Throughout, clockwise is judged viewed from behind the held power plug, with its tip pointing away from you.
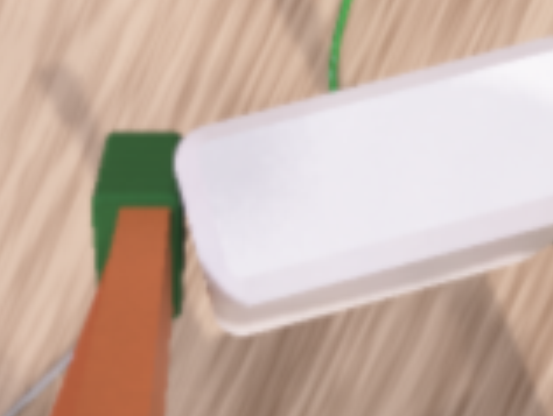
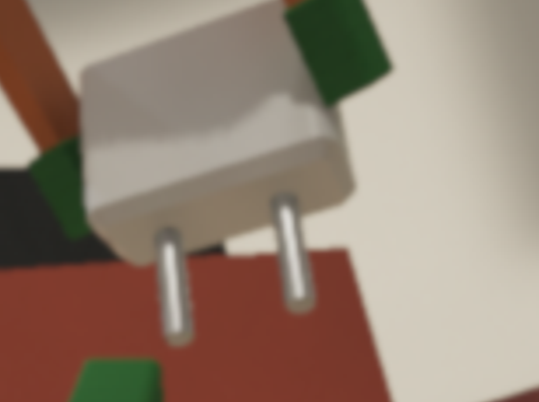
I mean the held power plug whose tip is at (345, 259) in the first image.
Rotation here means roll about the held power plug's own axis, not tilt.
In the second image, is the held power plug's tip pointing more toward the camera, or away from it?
Toward
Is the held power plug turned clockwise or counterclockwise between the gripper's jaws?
Counterclockwise
